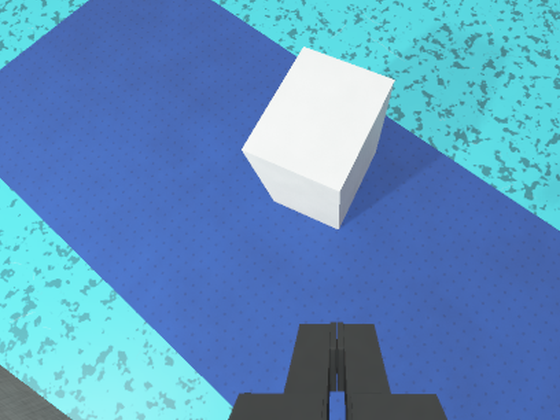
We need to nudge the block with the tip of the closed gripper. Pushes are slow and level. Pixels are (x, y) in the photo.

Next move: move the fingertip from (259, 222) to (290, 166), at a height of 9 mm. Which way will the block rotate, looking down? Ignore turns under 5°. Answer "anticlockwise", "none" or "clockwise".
clockwise
